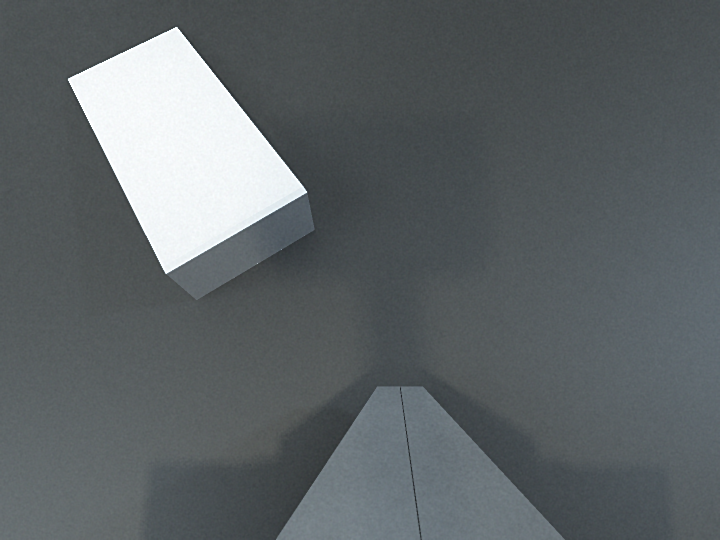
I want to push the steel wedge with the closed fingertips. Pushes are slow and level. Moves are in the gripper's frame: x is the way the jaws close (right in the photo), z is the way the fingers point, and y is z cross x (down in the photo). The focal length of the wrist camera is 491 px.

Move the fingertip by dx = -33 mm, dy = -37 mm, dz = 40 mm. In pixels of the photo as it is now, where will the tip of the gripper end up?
[277, 200]

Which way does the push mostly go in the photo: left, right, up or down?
up

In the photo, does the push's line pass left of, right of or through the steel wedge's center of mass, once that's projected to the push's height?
Right of it

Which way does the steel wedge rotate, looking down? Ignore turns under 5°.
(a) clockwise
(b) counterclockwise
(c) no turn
b
